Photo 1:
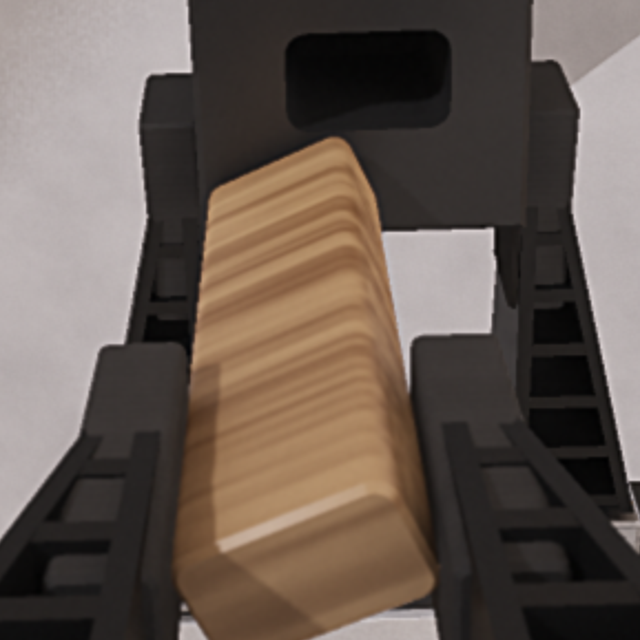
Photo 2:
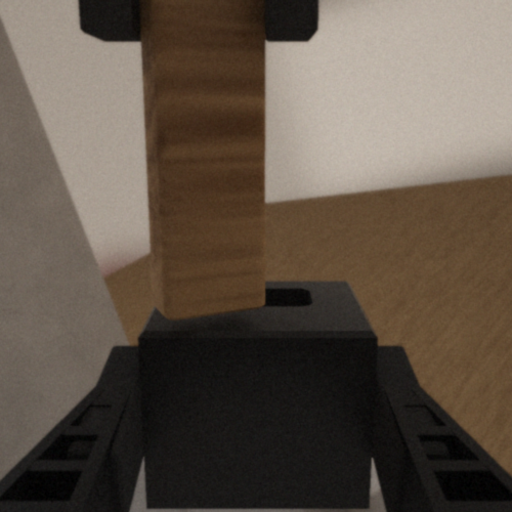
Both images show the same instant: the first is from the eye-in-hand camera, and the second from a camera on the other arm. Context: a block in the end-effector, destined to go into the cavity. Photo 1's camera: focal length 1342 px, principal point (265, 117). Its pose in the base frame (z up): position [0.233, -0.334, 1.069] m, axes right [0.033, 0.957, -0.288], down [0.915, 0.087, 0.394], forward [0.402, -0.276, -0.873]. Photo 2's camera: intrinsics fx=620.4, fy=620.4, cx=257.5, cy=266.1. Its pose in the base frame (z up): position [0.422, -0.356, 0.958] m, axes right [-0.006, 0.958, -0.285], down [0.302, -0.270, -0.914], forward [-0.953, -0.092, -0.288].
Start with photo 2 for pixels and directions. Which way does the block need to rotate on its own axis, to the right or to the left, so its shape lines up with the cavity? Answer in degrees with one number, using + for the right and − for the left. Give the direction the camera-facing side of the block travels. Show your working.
Across its tip, its midline runs from (161, 312) to (253, 300)
Matched to the cavity, that would run from (160, 306) to (257, 306)
So it's rolled about 24° to the right
Final answer: -24
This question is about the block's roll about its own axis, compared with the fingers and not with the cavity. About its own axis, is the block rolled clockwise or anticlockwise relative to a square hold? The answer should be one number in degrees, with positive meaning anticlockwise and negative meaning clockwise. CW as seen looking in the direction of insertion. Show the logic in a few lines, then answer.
Across its tip, its midline runs from (161, 312) to (253, 300)
Square in the fingers, that would run from (160, 306) to (257, 306)
So it's rolled about 24° anticlockwise
Final answer: 24
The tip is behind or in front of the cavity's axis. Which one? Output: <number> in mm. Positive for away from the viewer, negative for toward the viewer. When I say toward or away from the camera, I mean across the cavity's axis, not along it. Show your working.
Photo 2: tip at (208, 306), cavity at (261, 296)
Photo 1: tip at (292, 199), cavity at (368, 81)
Let g be the gap along the axis, d the offset away from photo 2's camera, and s the offset to the right in photo 2
s ≈ -10.7 mm
In photo 2 it looks -1.8 mm out along the axis: 0.96 g + 0.29 d + 0.01 s = -1.8
In photo 1 it looks 13.0 mm out along the axis: 0.33 g - 0.93 d + 0.13 s = 13.0
Solving: g = 2.6 mm, d = -14.5 mm
Final answer: -14.5
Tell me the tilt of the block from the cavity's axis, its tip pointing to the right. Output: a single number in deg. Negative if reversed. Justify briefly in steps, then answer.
Tip at (208, 306)
50 mm back along its center line: (202, 24)
If it were straight, that would be at (202, 24)
The difference has a component of 0.0 px to the left
At about 5.92 px/mm, that's 0.0 / 5.92 = 0.0 mm
Its back end leans asin(0.0 / 50) = 0° that way
Final answer: 0
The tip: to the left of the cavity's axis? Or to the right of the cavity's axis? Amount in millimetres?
Left, 10.7 mm
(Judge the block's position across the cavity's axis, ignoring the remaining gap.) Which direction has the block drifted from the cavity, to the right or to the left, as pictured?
It has drifted to the left.
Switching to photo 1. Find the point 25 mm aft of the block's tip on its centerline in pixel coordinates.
(295, 290)
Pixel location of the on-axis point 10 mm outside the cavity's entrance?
(373, 108)
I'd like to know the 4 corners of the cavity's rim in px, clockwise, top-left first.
(283, 34), (451, 28), (450, 127), (286, 133)
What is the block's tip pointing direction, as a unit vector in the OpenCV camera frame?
[0.01, -0.35, 0.94]
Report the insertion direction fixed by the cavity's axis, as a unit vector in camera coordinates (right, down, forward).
[0.01, -0.35, 0.94]
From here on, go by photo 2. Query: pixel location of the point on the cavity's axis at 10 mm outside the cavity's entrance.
(261, 251)
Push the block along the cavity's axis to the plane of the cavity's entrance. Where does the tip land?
(209, 319)
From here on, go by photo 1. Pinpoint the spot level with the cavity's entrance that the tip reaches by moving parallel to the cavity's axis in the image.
(292, 190)
